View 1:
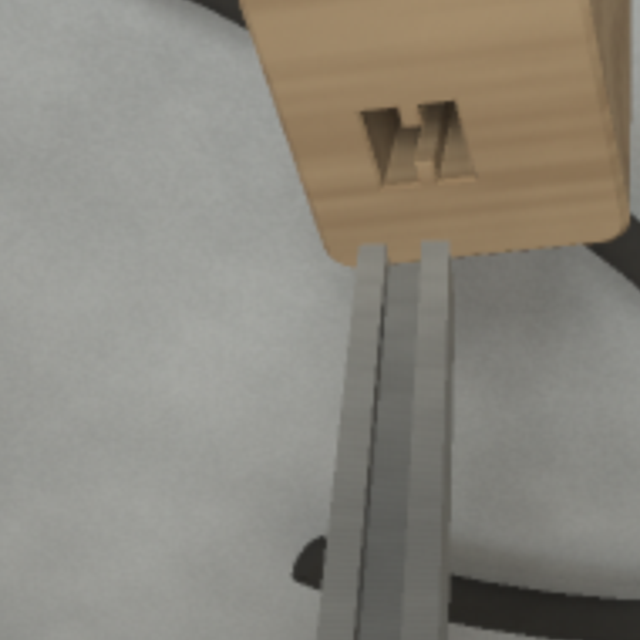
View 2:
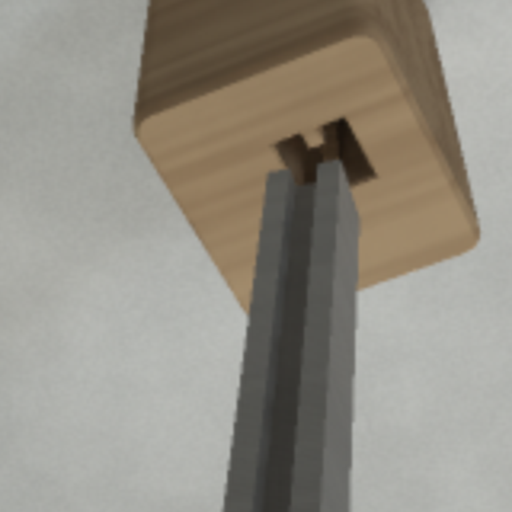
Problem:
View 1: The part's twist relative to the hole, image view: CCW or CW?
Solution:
CW
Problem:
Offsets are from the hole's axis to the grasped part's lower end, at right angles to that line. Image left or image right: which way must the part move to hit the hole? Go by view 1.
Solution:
Image left
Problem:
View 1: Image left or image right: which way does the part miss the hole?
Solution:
Image right
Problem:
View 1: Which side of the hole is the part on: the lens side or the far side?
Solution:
the far side
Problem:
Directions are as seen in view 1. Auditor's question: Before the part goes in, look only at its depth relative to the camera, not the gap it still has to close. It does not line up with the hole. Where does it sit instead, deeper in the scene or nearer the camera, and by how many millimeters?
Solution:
Deeper in the scene, 4 mm
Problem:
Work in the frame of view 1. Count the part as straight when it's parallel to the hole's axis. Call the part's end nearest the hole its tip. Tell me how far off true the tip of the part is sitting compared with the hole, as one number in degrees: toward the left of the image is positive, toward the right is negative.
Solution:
6°
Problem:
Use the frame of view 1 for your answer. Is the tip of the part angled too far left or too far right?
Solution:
Too far left
